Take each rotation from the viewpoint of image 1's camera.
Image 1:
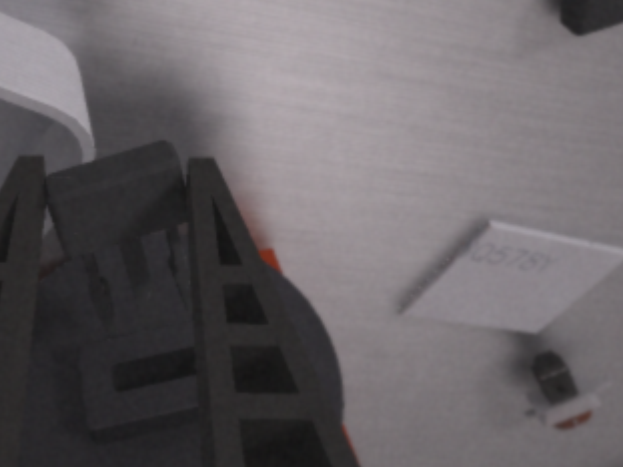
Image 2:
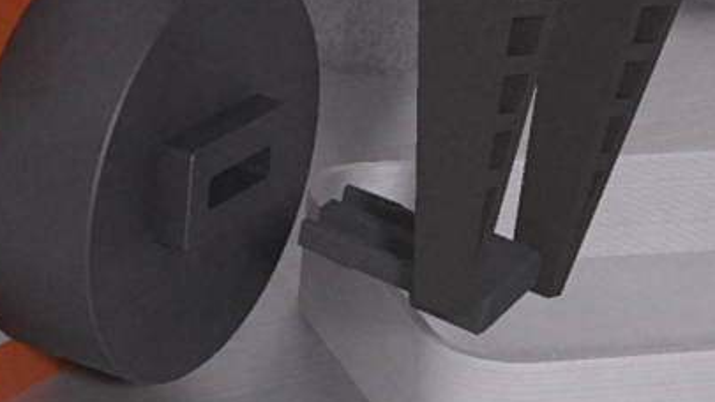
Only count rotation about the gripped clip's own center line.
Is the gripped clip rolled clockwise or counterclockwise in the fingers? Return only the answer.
Counterclockwise
